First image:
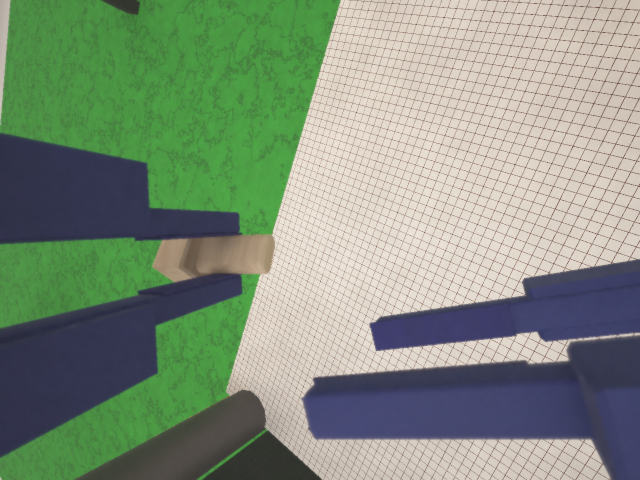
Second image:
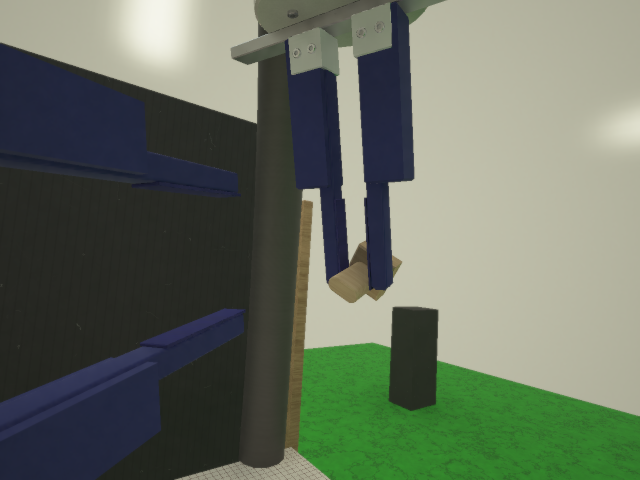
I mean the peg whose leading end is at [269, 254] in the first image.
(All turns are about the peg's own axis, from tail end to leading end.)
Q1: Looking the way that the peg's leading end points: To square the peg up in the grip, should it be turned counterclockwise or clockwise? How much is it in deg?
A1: clockwise, 32 degrees

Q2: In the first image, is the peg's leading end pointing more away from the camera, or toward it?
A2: toward
